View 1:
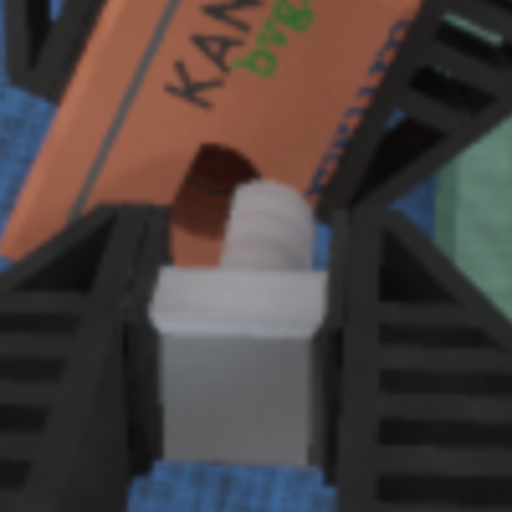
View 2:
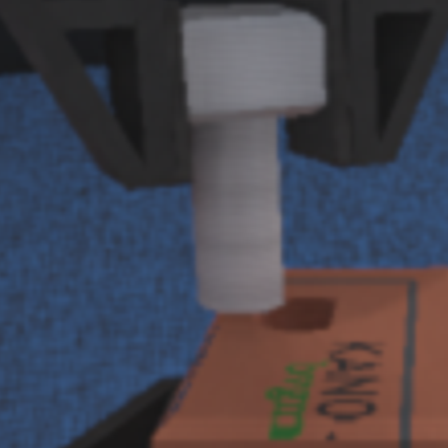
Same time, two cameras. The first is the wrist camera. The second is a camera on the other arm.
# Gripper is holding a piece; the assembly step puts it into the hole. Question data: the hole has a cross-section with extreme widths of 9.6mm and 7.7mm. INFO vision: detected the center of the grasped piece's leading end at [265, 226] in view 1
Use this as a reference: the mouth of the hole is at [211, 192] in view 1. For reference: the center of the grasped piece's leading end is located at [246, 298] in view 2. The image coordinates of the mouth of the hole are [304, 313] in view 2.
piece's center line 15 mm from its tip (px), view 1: [250, 312]
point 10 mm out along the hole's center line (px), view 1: [198, 244]
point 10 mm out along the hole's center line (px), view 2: [300, 213]
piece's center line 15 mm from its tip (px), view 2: [238, 145]
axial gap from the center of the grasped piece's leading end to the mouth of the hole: 1.5 mm
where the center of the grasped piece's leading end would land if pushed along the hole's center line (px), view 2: [246, 313]
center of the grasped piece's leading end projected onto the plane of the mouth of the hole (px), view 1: [266, 218]
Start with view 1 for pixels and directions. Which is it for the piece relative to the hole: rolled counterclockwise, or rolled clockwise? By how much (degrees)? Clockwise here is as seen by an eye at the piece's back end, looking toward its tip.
25° counterclockwise
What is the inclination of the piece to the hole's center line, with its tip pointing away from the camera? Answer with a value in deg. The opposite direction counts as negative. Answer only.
0
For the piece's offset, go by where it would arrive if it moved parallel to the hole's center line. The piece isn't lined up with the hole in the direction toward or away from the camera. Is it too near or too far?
Too far
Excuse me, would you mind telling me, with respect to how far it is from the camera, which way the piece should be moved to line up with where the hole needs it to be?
Nearer the camera
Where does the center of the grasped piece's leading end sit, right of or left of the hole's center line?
right
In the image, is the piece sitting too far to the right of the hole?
Yes
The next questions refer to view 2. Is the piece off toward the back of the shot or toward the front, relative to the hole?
Toward the back
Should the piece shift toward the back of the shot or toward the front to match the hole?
Toward the front
